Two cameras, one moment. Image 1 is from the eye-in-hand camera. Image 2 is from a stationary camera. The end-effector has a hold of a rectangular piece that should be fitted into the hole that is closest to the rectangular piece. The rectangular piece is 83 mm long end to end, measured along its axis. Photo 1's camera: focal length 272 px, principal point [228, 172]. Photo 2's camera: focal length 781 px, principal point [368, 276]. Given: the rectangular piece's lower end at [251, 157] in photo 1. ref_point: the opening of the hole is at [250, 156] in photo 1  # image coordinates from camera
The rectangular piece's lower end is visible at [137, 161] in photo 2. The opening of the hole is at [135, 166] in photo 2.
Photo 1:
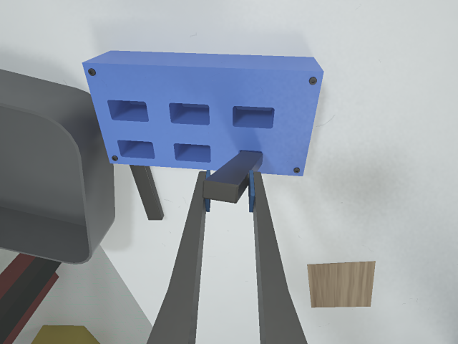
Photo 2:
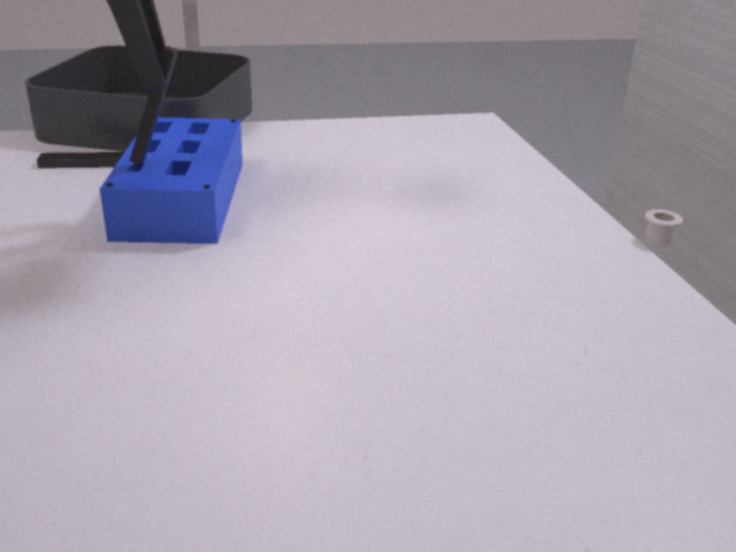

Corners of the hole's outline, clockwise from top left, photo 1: [239, 150], [262, 152], [261, 162], [239, 161]
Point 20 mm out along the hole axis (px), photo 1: [249, 172]
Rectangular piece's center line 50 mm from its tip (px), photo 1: [236, 174]
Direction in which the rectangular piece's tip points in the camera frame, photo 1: [0.25, -0.23, 0.94]
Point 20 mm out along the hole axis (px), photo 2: [131, 139]
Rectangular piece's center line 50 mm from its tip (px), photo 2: [157, 94]
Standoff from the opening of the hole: 0.0046 m
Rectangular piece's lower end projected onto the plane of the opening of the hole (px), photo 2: [137, 167]
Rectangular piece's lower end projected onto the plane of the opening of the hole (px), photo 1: [252, 154]
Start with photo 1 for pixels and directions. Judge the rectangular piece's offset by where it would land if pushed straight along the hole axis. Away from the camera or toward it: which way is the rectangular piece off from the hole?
toward
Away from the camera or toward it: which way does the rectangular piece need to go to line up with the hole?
away
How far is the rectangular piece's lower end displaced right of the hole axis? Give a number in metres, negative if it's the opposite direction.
0.0009
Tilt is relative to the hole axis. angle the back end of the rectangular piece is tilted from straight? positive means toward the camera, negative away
+20°
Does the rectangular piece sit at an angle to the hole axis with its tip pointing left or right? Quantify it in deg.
Right, 9 degrees
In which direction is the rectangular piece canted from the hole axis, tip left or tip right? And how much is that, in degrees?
Right, 9 degrees
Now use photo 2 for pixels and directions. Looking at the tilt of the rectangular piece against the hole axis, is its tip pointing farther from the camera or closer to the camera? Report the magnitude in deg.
Closer, 3 degrees
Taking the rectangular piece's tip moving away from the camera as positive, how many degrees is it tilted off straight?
-3°
